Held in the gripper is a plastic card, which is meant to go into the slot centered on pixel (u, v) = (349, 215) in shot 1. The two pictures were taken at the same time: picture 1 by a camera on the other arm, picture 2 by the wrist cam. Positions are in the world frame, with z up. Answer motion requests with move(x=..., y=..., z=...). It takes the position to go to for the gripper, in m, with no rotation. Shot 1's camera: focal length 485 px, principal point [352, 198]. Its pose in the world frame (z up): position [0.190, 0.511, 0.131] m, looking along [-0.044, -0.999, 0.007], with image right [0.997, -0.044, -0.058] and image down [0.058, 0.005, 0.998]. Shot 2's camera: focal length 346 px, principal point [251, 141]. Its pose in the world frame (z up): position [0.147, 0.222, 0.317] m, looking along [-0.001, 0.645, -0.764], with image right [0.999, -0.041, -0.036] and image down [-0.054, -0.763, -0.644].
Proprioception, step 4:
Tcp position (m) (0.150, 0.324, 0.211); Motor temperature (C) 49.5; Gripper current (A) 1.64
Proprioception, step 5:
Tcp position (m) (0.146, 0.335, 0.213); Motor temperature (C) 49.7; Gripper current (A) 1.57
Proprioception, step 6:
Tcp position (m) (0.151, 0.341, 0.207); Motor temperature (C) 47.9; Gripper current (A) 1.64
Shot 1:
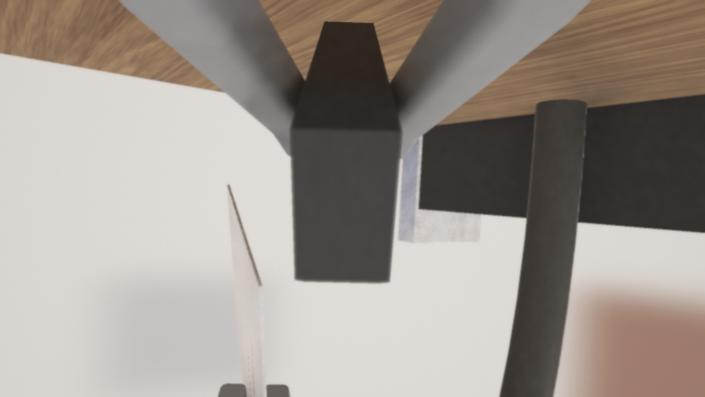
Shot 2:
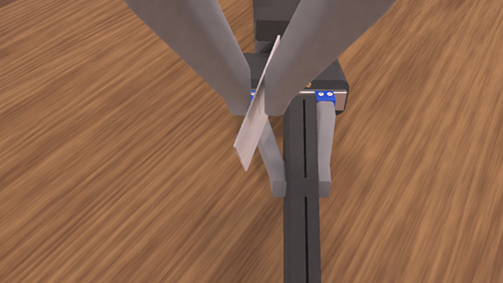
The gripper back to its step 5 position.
move(x=0.146, y=0.335, z=0.213)
